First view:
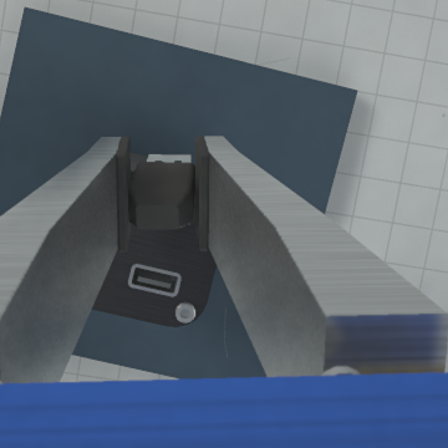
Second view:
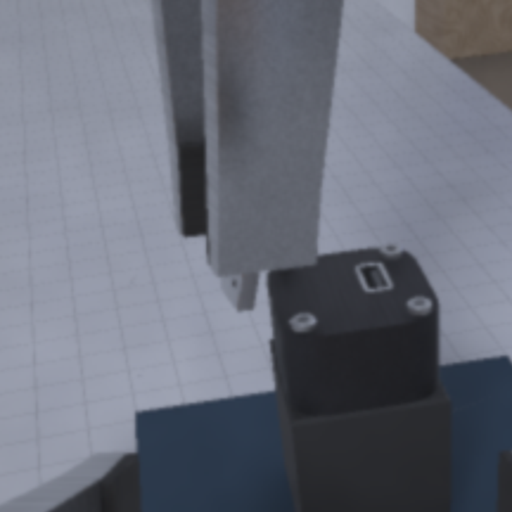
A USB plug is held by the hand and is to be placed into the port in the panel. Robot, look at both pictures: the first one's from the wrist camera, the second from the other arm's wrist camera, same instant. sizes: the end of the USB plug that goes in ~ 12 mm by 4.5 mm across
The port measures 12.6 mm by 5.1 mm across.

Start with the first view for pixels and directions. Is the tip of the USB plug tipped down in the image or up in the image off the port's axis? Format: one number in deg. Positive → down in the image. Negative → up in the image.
-15
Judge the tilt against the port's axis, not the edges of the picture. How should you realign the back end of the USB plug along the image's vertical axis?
Tilt it up
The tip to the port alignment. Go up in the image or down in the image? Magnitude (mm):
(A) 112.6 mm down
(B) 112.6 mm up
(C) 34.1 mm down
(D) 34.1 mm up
C
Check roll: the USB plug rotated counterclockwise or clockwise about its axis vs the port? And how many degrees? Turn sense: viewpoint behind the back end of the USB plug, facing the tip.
counterclockwise, 14 deg
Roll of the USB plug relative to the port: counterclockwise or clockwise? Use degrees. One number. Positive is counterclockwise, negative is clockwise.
14
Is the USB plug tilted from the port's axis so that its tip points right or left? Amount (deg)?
right, 4 deg
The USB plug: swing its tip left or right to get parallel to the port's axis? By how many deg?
left, 4 deg
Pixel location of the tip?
(170, 161)
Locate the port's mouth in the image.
(154, 280)
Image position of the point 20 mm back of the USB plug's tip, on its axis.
(163, 190)
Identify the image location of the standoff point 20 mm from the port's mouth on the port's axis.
(152, 302)
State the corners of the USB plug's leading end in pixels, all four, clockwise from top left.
(148, 154), (191, 154), (191, 169), (148, 169)
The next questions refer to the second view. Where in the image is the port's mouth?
(373, 276)
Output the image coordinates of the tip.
(236, 299)
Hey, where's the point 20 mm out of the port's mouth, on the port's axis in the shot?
(369, 199)
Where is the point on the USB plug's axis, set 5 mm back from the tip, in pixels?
(239, 280)
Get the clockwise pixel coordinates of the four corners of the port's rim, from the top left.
(358, 267), (378, 264), (389, 287), (368, 289)
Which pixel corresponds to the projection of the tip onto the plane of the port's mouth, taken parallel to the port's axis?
(236, 303)
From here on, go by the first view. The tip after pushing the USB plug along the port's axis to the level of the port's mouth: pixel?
(170, 161)
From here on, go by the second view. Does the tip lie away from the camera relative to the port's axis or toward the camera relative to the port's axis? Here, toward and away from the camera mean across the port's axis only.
toward
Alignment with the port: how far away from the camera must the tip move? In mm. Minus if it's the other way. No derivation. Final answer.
7.5
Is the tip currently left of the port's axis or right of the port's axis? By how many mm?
left, 33.6 mm
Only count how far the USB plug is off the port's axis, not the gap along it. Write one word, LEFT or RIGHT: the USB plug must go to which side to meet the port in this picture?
RIGHT
